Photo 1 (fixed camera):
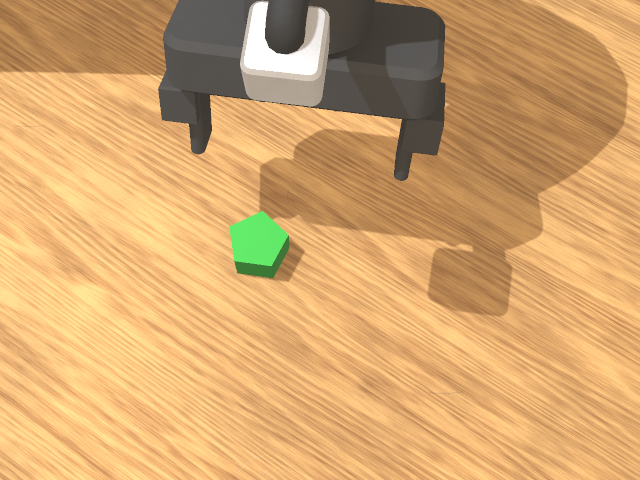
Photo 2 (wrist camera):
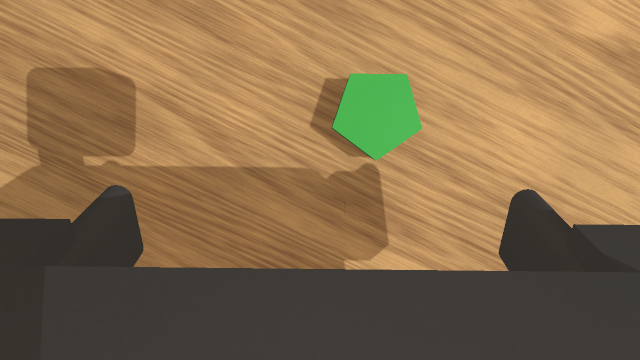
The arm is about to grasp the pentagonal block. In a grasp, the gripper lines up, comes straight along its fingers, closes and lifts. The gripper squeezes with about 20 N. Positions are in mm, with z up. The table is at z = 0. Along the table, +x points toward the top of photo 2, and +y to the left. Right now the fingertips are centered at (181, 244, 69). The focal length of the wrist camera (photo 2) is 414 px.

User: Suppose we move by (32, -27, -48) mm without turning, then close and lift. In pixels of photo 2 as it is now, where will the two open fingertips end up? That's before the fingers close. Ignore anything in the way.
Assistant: (264, 108) and (523, 110)

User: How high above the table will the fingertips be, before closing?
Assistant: 21 mm

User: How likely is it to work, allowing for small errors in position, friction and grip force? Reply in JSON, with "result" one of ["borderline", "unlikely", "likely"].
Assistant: {"result": "borderline"}
